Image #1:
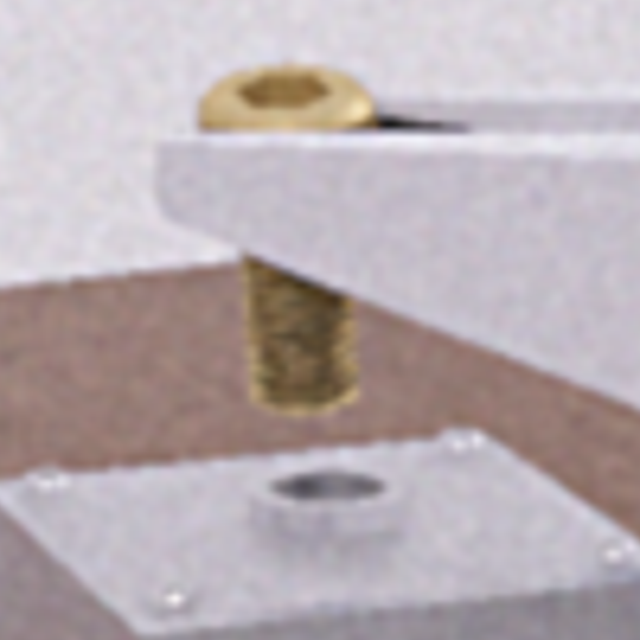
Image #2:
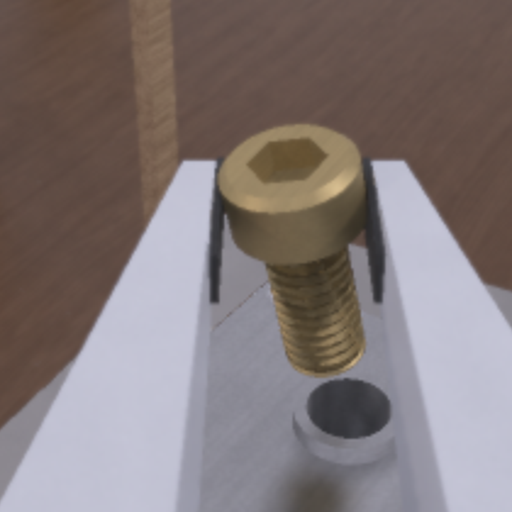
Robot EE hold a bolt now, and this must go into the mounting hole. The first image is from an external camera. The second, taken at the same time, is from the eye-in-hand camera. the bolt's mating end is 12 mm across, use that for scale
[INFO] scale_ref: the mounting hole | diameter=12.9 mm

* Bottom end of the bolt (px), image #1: (304, 393)
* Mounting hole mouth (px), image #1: (328, 487)
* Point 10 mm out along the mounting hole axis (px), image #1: (326, 396)
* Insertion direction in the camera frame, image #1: [-0.02, 0.92, 0.39]
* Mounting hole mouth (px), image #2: (349, 407)
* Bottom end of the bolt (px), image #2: (326, 349)
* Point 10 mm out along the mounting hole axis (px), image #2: (351, 356)
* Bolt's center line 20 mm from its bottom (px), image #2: (304, 244)
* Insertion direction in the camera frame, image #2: [0.00, 0.87, 0.49]
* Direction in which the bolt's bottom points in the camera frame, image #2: [0.17, 0.82, 0.55]
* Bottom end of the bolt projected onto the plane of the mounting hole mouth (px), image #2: (324, 407)
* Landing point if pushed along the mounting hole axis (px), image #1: (306, 494)
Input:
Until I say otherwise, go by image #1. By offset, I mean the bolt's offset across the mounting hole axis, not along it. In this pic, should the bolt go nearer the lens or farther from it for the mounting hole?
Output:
Farther
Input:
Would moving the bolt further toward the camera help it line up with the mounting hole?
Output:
No
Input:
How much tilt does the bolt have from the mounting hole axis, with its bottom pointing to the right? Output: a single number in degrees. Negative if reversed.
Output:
3
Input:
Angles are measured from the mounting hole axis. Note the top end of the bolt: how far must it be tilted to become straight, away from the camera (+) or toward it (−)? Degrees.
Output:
11°
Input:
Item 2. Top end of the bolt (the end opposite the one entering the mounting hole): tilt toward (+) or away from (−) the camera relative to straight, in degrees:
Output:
11°
